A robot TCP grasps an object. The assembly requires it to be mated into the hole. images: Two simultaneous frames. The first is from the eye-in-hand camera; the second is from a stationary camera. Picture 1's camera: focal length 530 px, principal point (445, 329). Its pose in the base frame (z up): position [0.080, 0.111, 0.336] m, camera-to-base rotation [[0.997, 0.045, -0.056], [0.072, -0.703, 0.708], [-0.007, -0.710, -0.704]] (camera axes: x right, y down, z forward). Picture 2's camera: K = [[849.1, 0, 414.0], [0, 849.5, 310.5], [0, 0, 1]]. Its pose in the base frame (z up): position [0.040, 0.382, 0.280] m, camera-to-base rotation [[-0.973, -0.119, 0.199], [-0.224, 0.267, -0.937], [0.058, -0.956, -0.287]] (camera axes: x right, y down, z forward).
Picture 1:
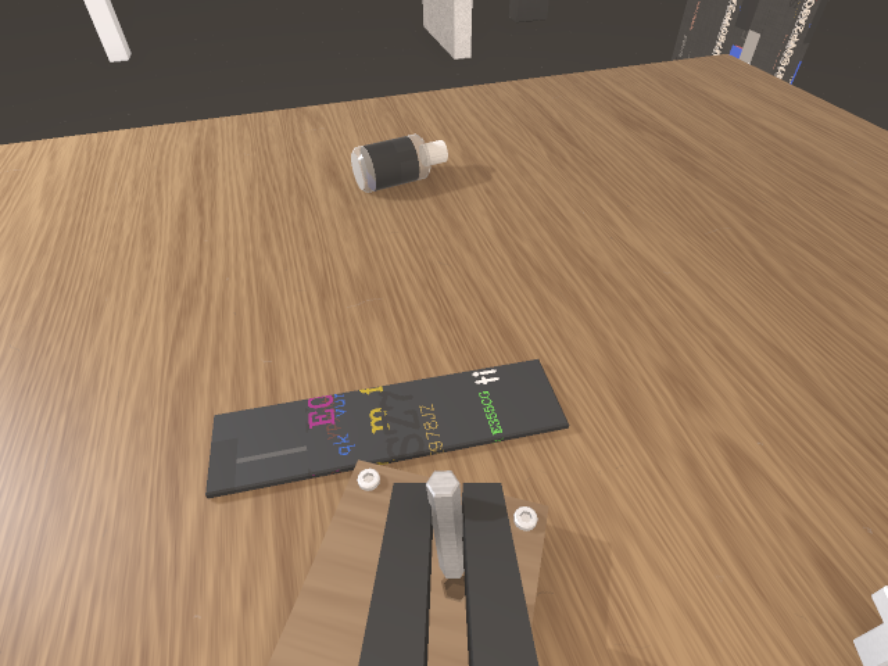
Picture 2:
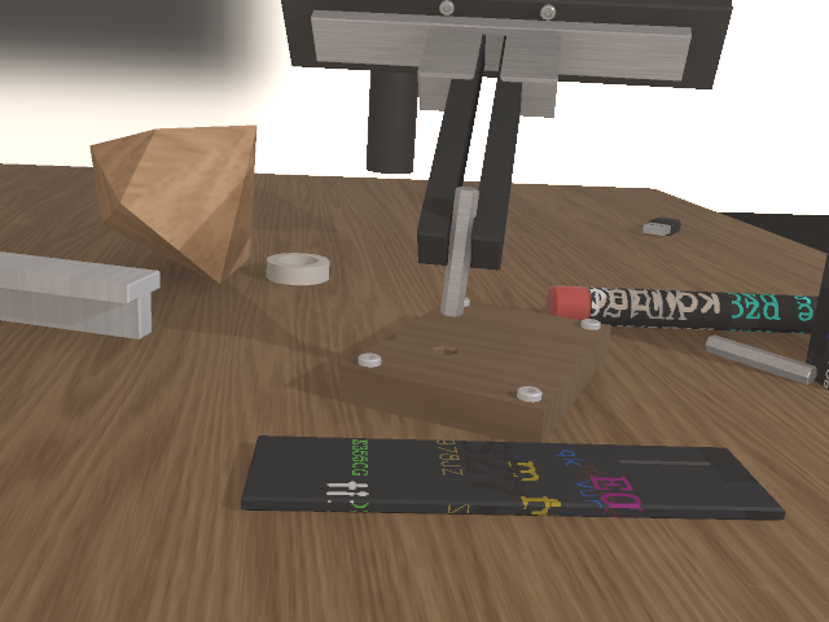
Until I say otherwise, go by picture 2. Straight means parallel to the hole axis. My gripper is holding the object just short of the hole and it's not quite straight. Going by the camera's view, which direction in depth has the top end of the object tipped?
Toward the camera

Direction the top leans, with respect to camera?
Toward the camera.

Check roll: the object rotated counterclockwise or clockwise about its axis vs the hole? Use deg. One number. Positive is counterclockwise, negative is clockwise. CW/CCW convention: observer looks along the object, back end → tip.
15

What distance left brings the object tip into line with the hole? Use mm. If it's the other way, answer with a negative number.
0.9

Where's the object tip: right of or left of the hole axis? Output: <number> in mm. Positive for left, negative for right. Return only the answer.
-0.9

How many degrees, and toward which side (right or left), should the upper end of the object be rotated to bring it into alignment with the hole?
3° to the left

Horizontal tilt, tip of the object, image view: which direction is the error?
Left
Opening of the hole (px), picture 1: (456, 585)
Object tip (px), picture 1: (453, 567)
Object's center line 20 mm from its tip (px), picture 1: (447, 524)
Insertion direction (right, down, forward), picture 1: [0.01, 0.71, 0.70]
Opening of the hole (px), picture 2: (445, 350)
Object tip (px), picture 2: (451, 314)
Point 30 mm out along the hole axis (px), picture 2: (452, 246)
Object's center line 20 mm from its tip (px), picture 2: (460, 245)
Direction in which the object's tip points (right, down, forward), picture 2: [-0.11, 0.94, 0.34]
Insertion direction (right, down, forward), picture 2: [-0.06, 0.96, 0.29]
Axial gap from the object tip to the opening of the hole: 10.9 mm
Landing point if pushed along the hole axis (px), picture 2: (448, 351)
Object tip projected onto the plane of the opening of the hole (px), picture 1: (453, 584)

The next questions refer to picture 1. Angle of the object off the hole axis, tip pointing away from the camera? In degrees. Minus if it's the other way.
-2

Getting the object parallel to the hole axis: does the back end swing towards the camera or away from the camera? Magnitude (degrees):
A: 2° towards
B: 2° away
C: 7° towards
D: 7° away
A
